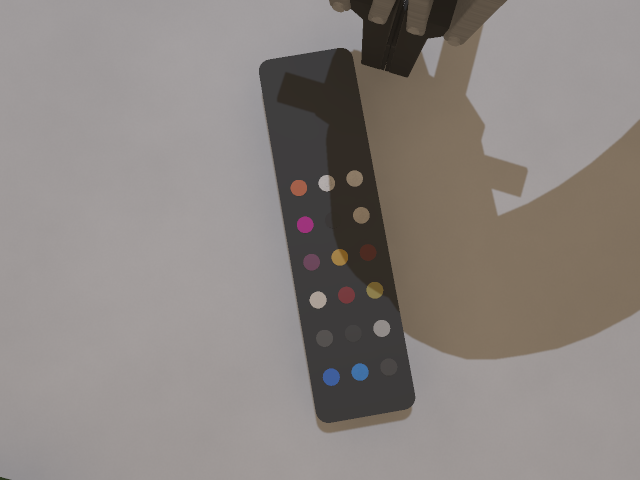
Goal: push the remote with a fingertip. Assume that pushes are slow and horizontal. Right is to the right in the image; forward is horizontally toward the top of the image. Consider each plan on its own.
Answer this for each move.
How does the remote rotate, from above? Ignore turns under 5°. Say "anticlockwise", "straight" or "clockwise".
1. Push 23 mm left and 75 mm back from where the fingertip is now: anticlockwise
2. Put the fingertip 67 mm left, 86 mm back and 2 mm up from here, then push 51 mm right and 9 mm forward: clockwise
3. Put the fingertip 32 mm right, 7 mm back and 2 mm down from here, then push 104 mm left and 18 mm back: anticlockwise
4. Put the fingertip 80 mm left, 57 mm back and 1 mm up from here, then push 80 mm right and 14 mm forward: clockwise
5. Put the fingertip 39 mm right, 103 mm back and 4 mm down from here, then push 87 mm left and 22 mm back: clockwise
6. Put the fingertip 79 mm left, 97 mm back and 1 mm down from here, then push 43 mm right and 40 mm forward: clockwise
